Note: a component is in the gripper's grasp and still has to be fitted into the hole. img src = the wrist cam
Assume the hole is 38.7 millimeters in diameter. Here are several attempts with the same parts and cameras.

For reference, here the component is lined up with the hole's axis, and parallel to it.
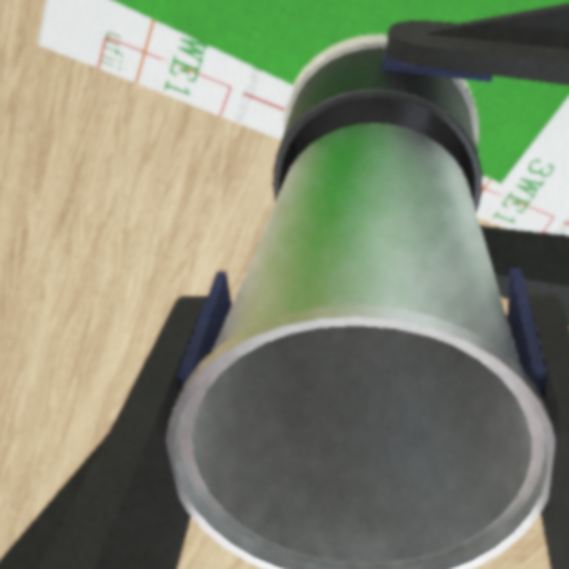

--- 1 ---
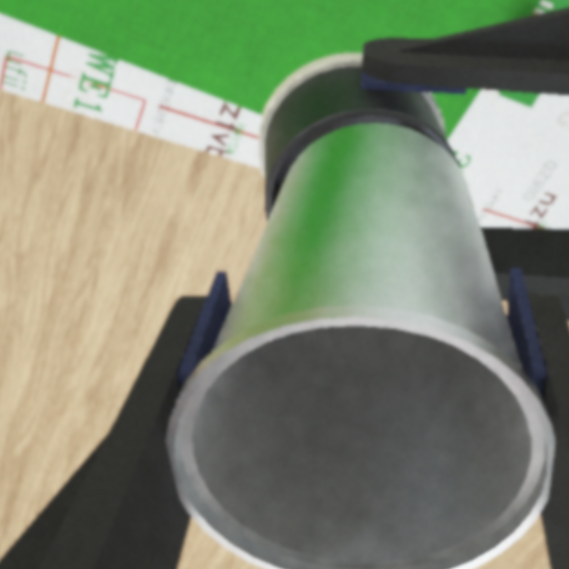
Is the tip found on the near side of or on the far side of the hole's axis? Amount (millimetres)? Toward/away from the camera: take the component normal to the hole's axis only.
Near side, 6 mm

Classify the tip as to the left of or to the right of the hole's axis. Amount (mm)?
Right, 2 mm

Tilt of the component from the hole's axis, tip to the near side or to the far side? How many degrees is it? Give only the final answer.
Far side, 2°
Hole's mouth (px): (366, 202)
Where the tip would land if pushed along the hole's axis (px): (367, 176)
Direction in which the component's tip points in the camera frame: [0.02, -0.48, 0.88]
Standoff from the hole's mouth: 13 mm
